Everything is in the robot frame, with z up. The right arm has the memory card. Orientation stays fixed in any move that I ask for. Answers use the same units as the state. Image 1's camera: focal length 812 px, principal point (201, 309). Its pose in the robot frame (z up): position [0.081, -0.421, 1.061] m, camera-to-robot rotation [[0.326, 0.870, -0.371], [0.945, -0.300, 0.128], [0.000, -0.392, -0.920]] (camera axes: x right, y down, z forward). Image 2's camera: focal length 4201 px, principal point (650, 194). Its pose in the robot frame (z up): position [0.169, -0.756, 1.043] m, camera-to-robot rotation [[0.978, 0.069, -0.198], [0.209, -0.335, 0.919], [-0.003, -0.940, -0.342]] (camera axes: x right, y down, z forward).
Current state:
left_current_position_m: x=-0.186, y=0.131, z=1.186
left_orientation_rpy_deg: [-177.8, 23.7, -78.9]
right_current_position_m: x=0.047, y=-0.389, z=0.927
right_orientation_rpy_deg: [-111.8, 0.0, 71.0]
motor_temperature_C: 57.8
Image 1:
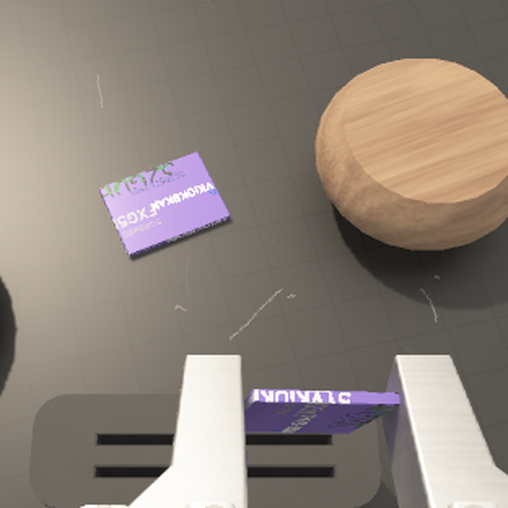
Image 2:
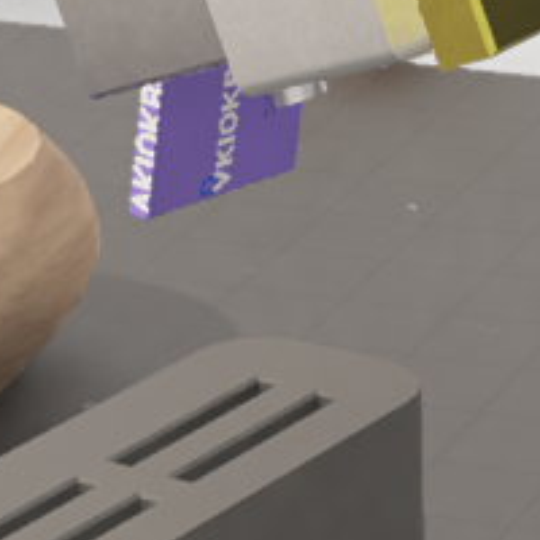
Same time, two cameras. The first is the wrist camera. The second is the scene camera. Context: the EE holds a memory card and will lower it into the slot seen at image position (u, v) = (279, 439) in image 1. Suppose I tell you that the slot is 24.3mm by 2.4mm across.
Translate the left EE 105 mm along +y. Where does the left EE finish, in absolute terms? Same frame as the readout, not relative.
x=-0.186, y=0.236, z=1.186

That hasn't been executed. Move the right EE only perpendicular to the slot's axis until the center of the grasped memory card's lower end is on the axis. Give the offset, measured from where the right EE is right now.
x=-0.003, y=0.002, z=0.000

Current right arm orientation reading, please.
[-111.8, 0.0, 71.0]
